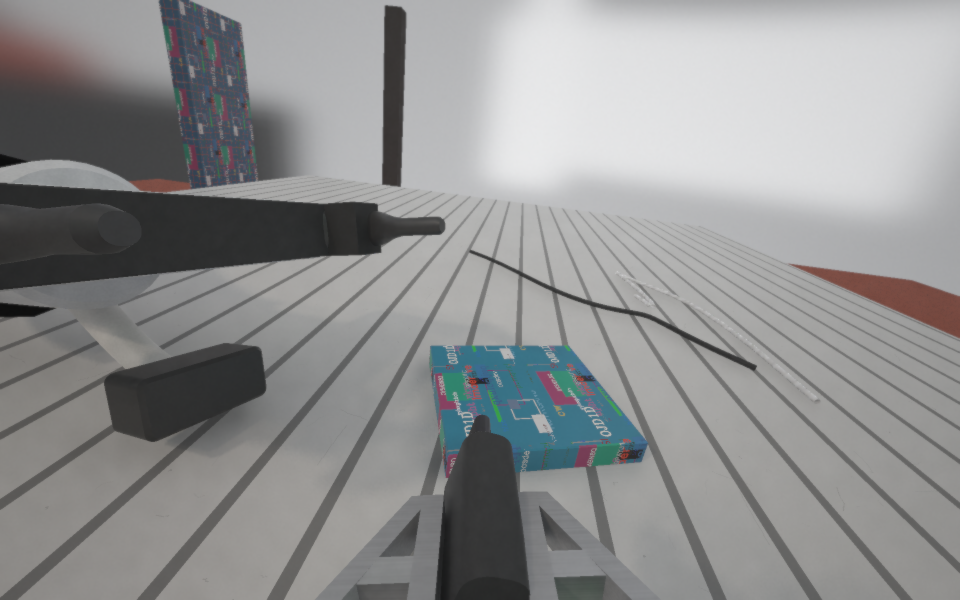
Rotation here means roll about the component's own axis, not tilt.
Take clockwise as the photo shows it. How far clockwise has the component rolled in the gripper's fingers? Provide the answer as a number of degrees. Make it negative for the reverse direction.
19

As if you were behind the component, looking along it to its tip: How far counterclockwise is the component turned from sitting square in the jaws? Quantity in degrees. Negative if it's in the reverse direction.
-19

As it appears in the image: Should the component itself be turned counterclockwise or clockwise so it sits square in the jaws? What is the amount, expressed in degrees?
counterclockwise, 19°
